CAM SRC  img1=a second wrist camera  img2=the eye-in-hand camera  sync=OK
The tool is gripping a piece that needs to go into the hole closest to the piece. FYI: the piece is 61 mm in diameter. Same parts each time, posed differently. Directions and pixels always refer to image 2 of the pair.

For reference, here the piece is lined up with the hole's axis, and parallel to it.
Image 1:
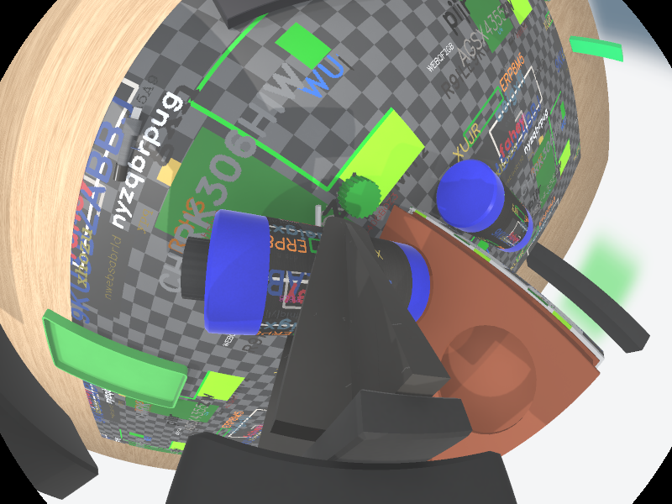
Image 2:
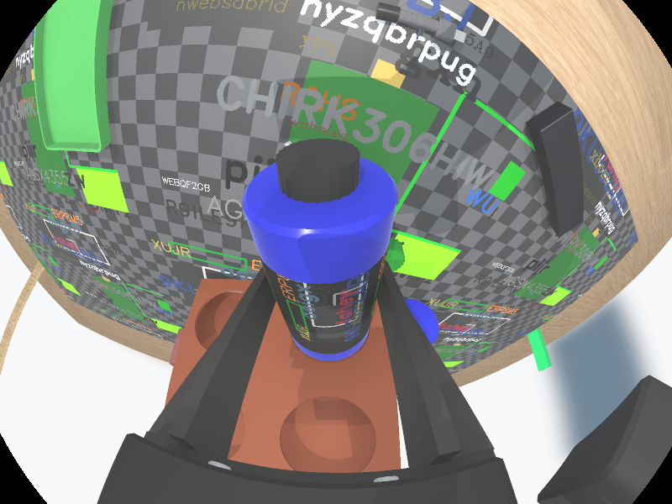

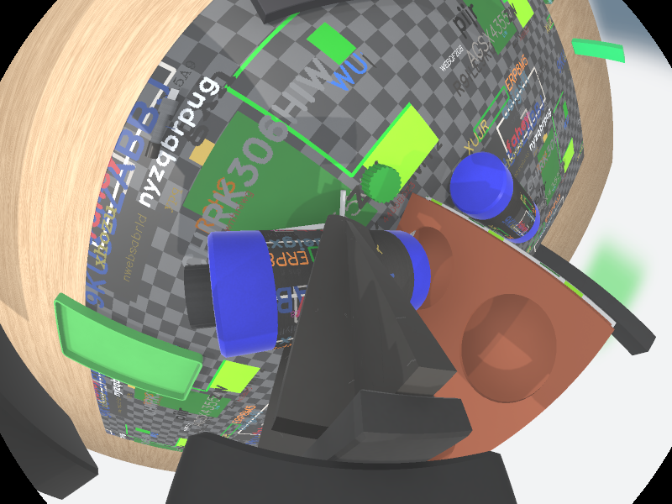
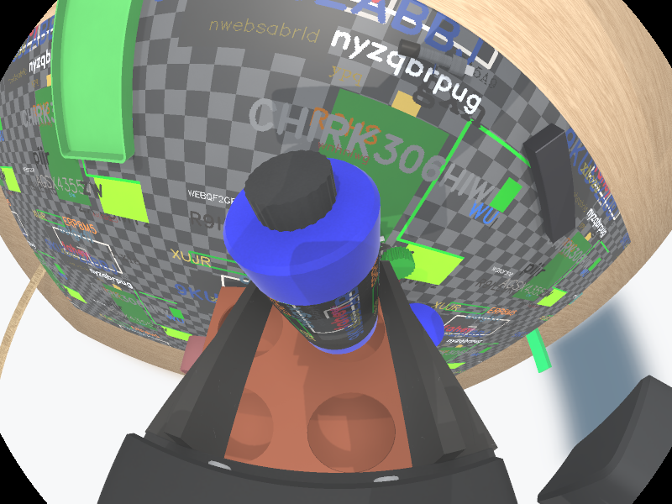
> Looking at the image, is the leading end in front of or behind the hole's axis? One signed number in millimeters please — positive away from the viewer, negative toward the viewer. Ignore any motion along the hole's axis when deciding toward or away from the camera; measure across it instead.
1.1
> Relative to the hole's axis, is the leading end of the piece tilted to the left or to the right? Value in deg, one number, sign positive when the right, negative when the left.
7
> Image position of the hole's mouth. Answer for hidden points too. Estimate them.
(348,327)

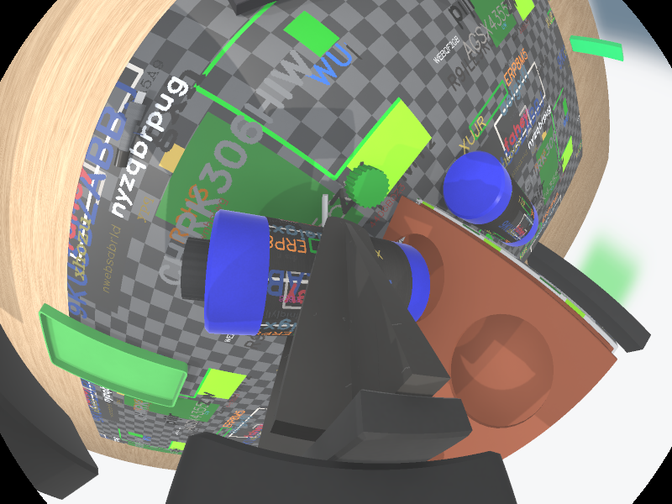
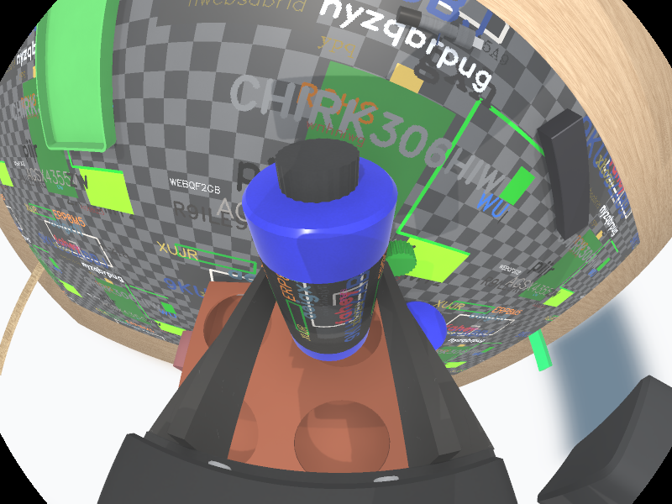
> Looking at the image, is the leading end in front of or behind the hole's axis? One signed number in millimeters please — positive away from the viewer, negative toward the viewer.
2.9
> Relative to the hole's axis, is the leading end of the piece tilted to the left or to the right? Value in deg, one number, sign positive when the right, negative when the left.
0
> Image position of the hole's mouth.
(341,328)

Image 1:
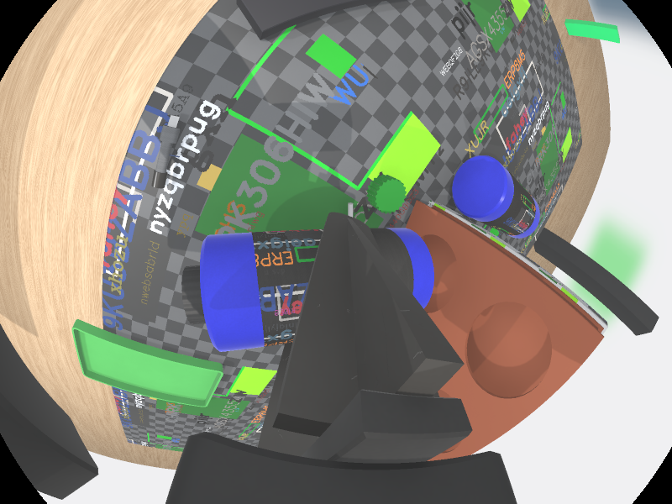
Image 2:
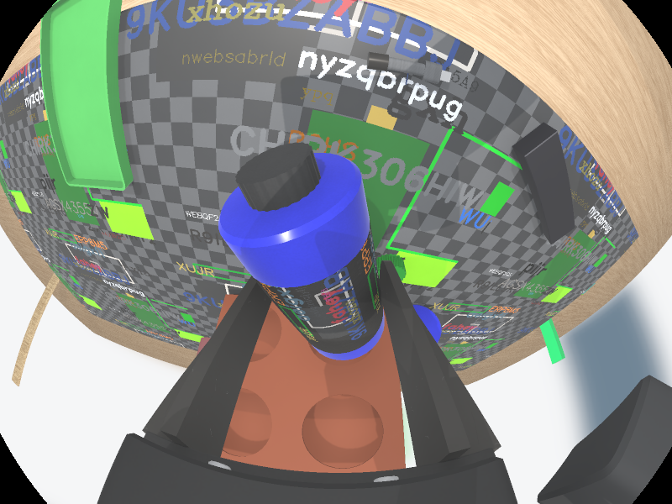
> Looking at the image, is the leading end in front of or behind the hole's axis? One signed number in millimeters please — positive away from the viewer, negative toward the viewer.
-5.8
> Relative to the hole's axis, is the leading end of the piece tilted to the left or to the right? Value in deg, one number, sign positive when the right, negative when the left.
9
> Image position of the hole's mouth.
(341,332)
